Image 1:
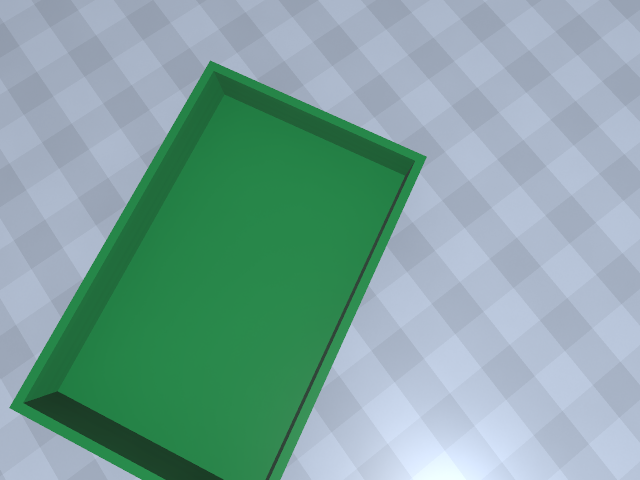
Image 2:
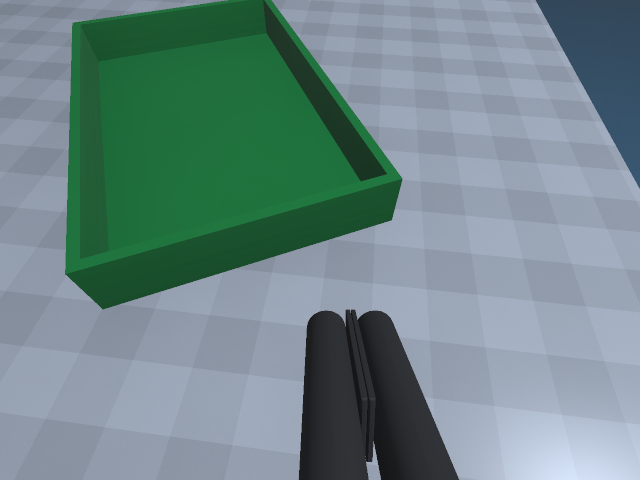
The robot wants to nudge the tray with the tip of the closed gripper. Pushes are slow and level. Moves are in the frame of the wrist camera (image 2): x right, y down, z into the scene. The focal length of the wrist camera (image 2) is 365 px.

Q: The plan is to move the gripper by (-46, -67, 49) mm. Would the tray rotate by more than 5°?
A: No.
